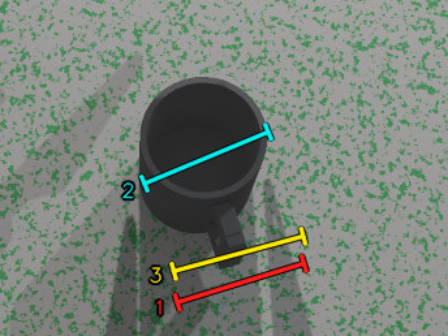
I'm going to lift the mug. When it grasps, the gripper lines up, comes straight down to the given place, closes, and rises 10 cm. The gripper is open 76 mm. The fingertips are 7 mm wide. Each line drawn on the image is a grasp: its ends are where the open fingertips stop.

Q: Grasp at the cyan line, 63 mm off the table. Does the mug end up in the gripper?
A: Yes
